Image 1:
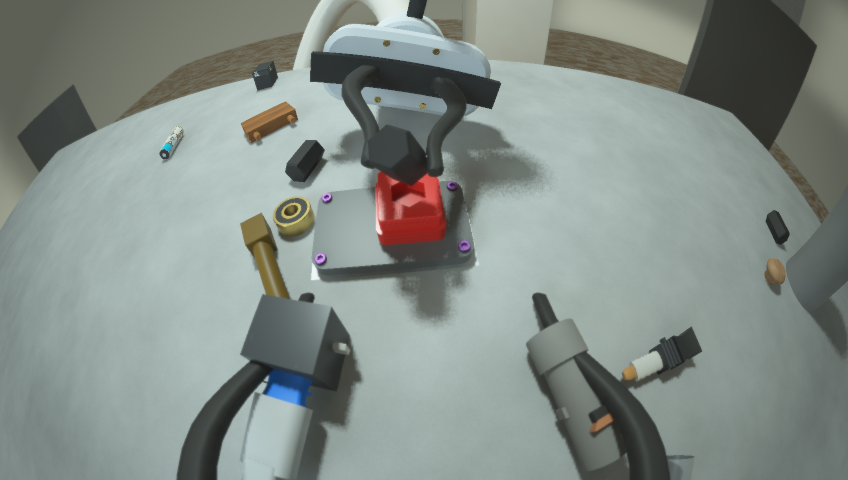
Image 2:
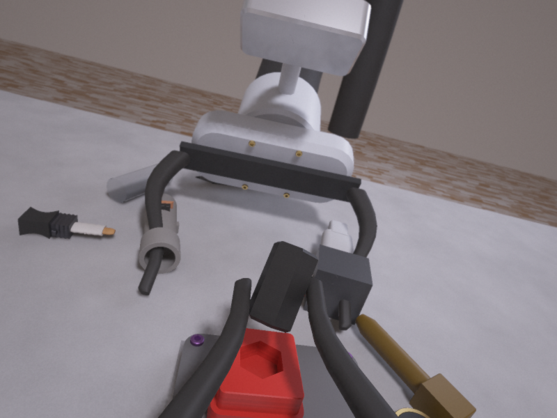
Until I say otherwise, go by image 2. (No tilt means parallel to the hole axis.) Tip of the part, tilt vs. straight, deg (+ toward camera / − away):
33°
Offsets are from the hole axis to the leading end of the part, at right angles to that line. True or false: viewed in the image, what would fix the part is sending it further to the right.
True
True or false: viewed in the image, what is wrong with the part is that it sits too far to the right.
False
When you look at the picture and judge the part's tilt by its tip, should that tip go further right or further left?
The tip should go further right.
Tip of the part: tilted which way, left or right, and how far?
7° to the left
